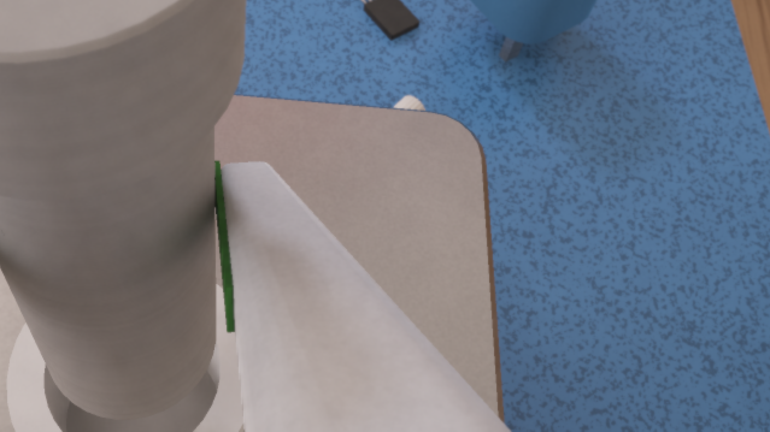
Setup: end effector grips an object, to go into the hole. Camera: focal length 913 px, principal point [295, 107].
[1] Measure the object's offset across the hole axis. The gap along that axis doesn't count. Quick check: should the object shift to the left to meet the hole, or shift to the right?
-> It should shift to the left.
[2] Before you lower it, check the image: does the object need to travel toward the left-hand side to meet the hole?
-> Yes
